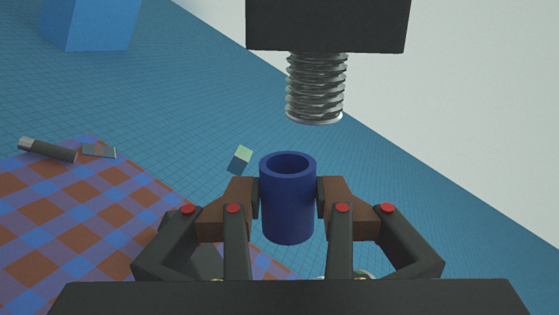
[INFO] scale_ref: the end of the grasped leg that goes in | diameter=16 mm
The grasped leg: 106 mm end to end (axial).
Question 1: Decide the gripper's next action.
Move the grasped leg 8.1 mm to the left and 27.1 mm further from the camera. Then guide it straight in.
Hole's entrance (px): (287, 163)
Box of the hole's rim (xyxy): [265, 153, 309, 174]
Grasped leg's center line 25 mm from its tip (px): (319, 15)
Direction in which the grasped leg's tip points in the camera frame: [-0.03, 0.89, 0.46]
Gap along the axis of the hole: 29.4 mm
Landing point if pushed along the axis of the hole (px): (310, 204)
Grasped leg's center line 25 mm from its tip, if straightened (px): (316, 15)
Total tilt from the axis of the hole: 2°
